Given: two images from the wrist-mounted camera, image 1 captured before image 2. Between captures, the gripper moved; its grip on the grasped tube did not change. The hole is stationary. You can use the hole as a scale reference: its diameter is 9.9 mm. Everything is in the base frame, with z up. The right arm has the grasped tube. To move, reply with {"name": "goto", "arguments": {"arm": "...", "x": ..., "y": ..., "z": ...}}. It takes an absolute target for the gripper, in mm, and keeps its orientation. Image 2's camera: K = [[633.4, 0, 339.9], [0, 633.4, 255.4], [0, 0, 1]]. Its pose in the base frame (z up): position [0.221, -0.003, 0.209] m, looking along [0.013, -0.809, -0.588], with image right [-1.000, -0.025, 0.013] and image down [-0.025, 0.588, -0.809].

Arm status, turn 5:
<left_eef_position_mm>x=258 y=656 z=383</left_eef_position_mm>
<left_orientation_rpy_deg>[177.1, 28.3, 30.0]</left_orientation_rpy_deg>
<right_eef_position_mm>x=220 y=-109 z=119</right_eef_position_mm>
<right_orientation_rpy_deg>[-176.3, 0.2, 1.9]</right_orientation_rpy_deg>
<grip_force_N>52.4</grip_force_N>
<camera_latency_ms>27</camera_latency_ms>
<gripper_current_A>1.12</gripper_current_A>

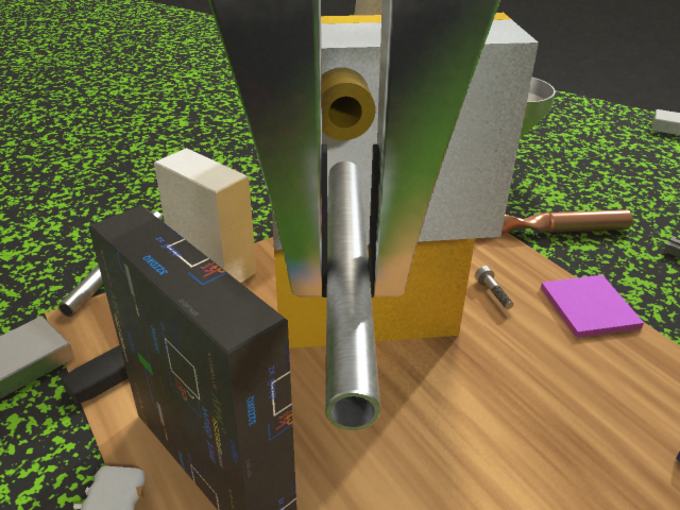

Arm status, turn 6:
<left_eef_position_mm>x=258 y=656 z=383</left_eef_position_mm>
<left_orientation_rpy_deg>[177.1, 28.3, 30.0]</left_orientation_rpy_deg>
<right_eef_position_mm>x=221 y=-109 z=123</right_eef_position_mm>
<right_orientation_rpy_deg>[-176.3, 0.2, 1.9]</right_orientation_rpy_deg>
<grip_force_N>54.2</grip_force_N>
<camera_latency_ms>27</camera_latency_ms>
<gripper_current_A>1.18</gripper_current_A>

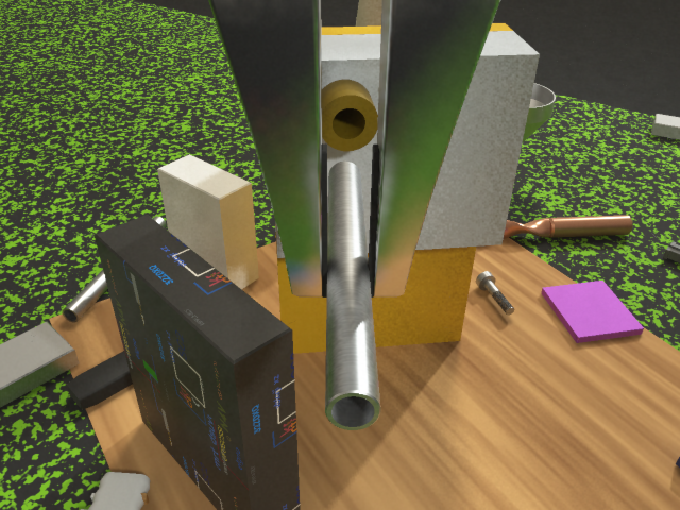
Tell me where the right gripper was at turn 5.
x=220 y=-109 z=119
